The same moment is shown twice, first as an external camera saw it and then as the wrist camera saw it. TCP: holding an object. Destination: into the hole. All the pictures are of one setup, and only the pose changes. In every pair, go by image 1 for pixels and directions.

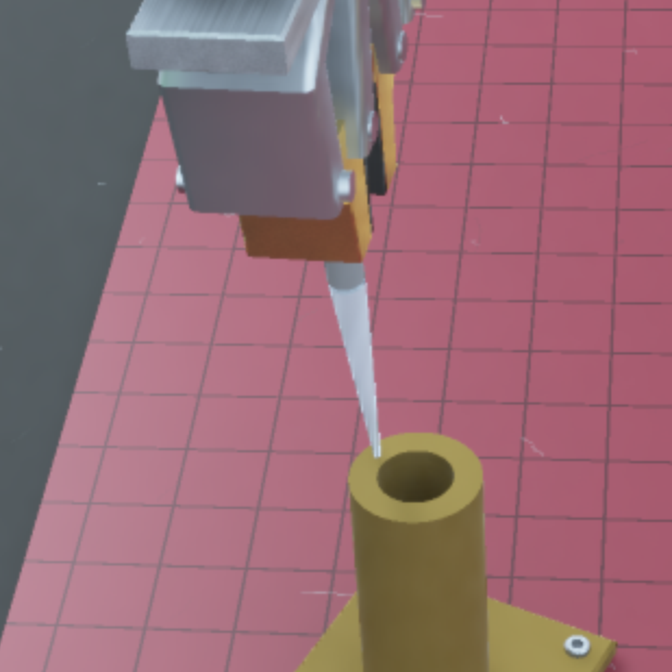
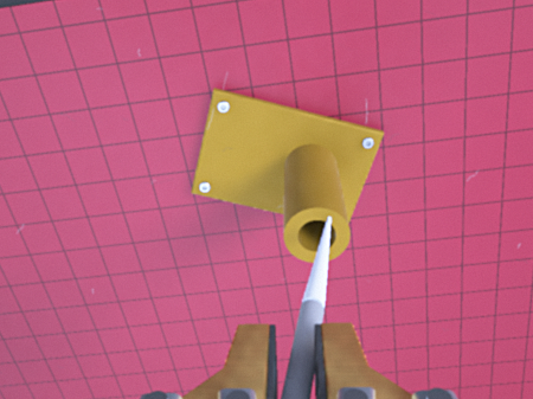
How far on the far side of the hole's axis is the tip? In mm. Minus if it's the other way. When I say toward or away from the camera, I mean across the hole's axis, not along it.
5.9

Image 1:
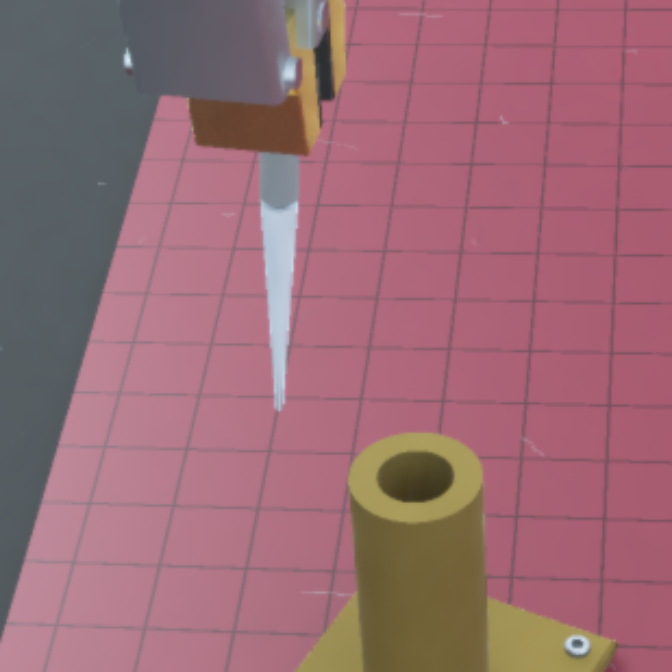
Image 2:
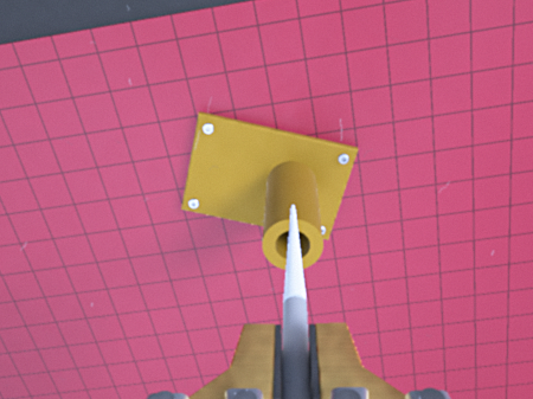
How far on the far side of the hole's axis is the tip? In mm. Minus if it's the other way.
7.2

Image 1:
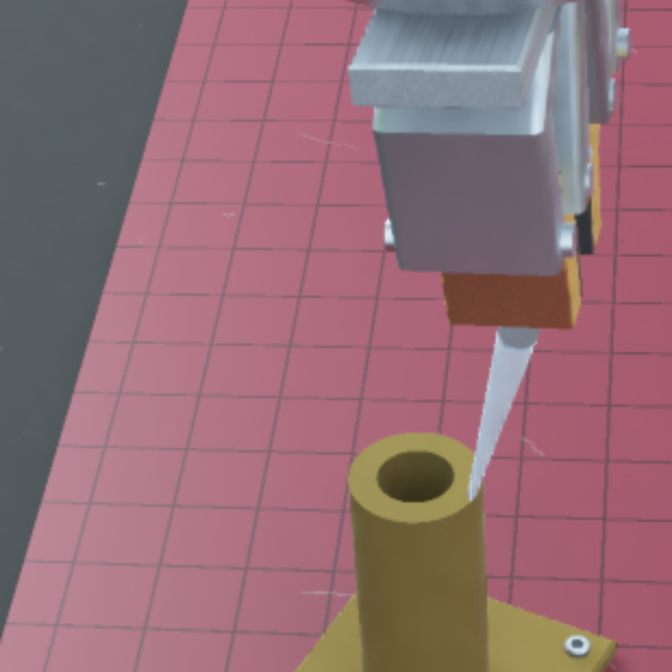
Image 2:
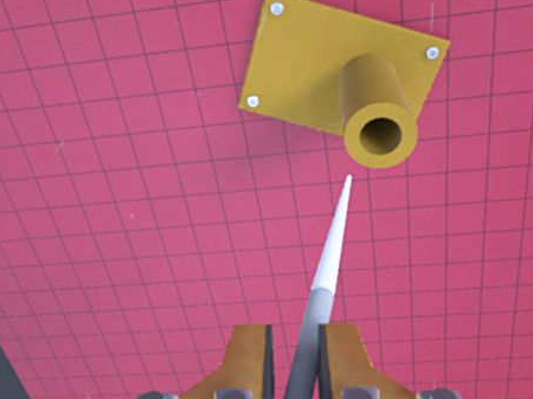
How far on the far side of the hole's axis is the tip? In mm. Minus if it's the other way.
-12.1

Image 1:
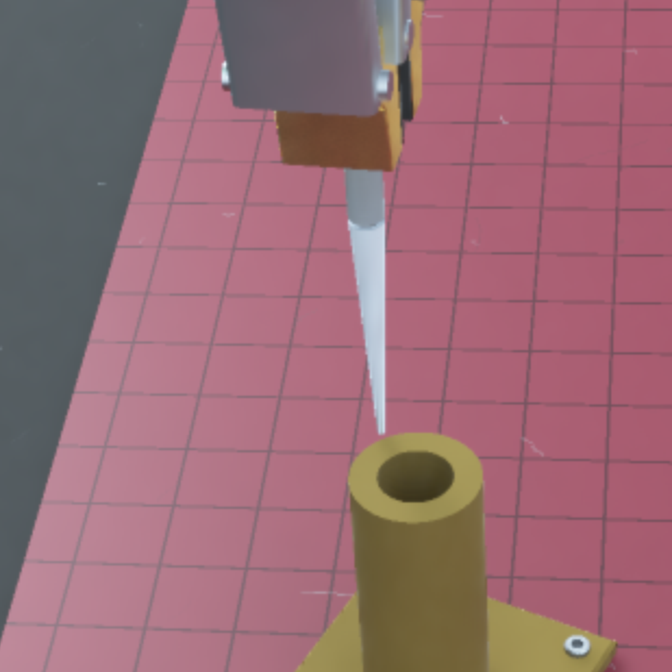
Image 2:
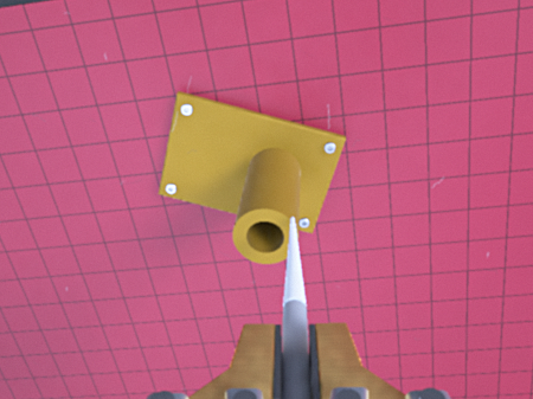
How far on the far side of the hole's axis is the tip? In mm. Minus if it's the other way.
11.4

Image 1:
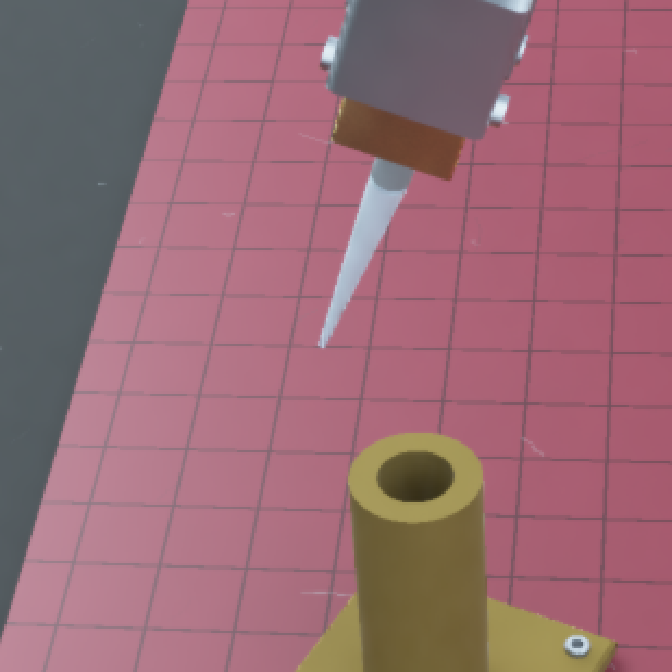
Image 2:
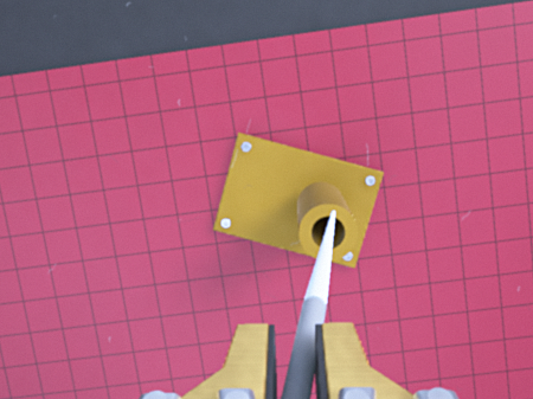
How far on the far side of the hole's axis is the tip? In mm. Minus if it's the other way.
3.7
